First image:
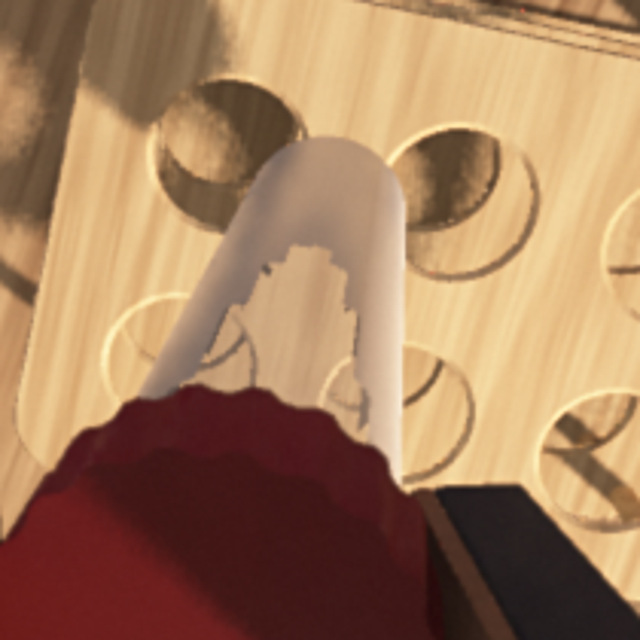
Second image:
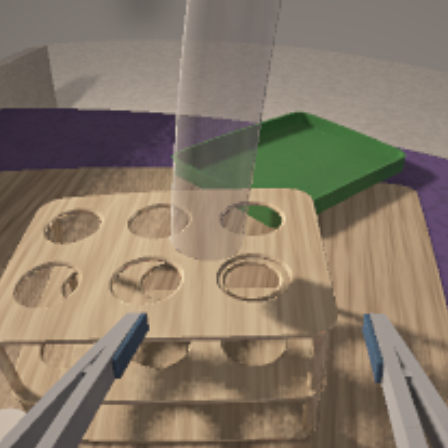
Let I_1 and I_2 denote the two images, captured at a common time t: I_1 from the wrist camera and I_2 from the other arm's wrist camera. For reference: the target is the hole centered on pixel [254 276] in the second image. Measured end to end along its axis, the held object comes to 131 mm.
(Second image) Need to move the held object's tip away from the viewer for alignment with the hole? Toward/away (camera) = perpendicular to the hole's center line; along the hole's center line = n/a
no
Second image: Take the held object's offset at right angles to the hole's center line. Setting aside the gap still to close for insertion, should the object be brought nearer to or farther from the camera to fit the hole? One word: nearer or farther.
nearer
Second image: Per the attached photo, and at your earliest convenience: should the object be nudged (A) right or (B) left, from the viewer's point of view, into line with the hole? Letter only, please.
A
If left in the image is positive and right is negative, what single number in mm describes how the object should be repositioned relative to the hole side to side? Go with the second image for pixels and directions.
-15.7 mm
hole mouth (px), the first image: [228, 155]
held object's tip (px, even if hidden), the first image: [325, 211]
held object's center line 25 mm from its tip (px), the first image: [314, 252]
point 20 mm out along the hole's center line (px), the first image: [228, 182]
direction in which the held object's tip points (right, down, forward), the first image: [0.21, -0.27, 0.94]
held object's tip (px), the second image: [206, 241]
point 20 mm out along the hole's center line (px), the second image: [254, 227]
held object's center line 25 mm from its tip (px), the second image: [212, 173]
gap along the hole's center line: 13.1 mm
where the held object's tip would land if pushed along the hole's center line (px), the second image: [208, 272]
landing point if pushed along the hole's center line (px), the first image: [320, 192]
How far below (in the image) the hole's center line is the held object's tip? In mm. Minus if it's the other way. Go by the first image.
+5.9
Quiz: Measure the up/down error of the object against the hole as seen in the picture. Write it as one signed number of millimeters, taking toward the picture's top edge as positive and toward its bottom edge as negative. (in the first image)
-5.9 mm
